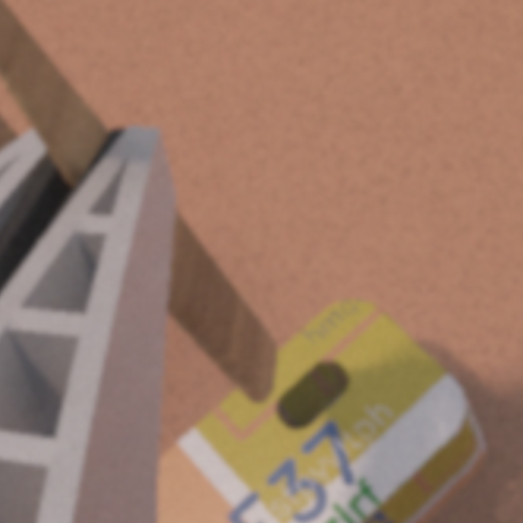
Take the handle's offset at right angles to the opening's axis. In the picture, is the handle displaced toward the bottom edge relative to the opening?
Yes

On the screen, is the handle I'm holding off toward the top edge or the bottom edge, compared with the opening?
bottom

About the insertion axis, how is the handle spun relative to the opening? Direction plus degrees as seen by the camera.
CCW 41.5°

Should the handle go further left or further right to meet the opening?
right
